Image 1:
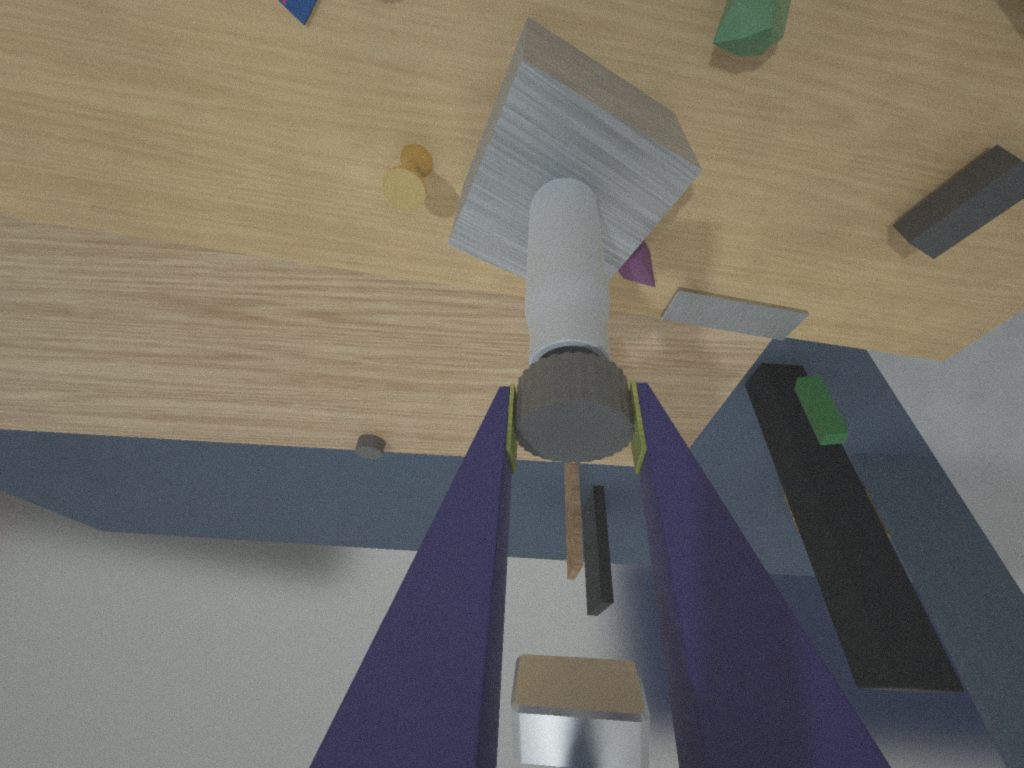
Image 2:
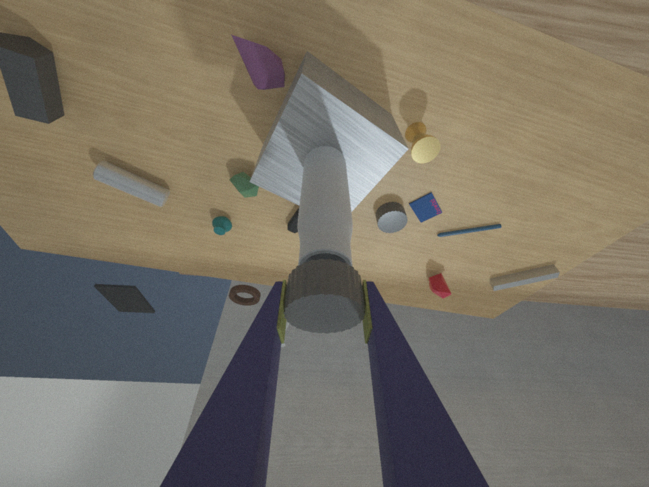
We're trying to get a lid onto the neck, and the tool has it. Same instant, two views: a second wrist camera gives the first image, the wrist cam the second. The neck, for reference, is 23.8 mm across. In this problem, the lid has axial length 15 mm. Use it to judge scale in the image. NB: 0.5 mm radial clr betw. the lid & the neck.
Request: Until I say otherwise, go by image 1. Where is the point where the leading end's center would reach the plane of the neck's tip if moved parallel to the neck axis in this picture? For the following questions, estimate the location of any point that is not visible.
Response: (570, 368)
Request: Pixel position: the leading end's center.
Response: (571, 388)
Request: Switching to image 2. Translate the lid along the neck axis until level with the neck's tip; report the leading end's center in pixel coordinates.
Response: (324, 268)
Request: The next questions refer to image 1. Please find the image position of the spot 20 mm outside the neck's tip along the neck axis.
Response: (571, 427)
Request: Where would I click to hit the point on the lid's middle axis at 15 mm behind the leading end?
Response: (573, 435)
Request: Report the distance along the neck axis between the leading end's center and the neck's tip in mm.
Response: 8 mm
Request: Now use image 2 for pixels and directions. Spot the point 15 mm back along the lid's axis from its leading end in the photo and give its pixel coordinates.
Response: (324, 315)
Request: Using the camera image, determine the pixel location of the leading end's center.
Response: (324, 282)
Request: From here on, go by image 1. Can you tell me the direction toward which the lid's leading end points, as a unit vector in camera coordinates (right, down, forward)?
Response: [0.06, -0.79, 0.61]
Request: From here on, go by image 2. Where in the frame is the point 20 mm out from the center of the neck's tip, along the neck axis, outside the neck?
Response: (325, 309)
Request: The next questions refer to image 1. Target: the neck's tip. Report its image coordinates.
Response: (569, 368)
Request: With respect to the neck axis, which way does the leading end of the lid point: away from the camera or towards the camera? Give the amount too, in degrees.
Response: 0°
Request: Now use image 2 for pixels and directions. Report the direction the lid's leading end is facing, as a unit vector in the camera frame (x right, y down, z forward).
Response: [0.00, -0.73, 0.69]
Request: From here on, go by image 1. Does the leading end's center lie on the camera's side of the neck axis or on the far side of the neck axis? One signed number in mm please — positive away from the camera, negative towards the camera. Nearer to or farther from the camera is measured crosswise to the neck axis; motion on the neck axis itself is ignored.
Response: 0
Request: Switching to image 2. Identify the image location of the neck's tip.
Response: (325, 267)
